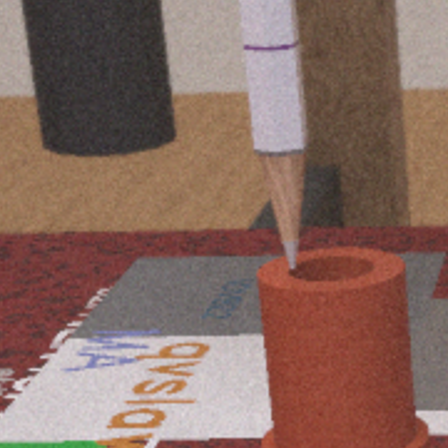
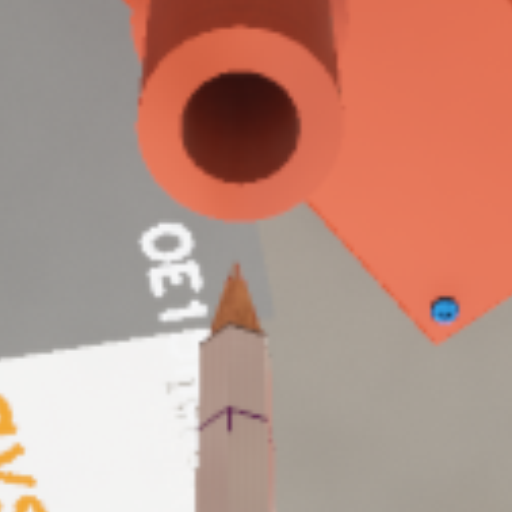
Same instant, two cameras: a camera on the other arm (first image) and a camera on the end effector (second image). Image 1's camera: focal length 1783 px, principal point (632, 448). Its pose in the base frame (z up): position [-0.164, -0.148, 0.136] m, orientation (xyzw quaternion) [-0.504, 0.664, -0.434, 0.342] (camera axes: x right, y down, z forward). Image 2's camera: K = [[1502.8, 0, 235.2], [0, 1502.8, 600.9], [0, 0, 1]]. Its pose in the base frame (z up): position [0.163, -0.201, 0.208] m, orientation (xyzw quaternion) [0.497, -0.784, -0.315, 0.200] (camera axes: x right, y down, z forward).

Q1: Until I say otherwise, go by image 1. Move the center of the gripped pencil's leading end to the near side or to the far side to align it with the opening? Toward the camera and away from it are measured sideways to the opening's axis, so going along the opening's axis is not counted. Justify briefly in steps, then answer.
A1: Image 1: leading end at (292, 267), opening at (331, 268)
Image 2: leading end at (235, 266), opening at (240, 128)
Let g be the gap along the axis, d the offset away from image 1's camera, and s the offset to the right in image 1
s ≈ -5.5 mm
In image 1 it looks 0.5 mm out along the axis: 0.96 g + 0.29 d = 0.5
In image 2 it looks 14.4 mm out along the axis: 0.44 g - 0.84 d - 0.32 s = 14.4
Solving: g = 4.4 mm, d = -12.8 mm
=> far side

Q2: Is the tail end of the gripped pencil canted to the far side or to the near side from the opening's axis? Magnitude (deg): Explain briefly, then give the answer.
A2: If it were straight, the gripped pencil would be seen about 73° from end-on
It's seen about 73° from end-on
Its tail end leans 73 - 73 = 0°
=> 0 degrees

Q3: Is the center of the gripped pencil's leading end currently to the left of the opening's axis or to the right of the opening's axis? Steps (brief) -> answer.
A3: Leading end at (292, 267), opening at (331, 268)
Gap along the axis ≈ 4.4 mm
Pushed straight in, it lands at (295, 297)
Its miss has a component of 38.1 px left
Scale that way ≈ 6.96 px/mm
Offset = 38.1 / 6.96 = 5.5 mm
=> left

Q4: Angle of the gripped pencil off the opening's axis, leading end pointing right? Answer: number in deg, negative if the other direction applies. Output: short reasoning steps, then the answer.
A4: Leading end at (292, 267)
30 mm back along its center line: (272, 54)
If it were straight, that would be at (272, 54)
The difference has a component of 0.0 px right
At about 7.54 px/mm, that's 0.0 / 7.54 = 0.0 mm
Its tail end leans asin(0.0 / 30) = 0° that way
=> 0
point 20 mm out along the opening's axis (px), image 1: (320, 136)
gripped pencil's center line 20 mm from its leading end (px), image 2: (235, 371)
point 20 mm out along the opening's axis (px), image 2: (240, 225)
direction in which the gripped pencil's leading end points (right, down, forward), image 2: [0.00, -0.69, 0.72]
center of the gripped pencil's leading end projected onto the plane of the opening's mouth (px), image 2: (235, 245)
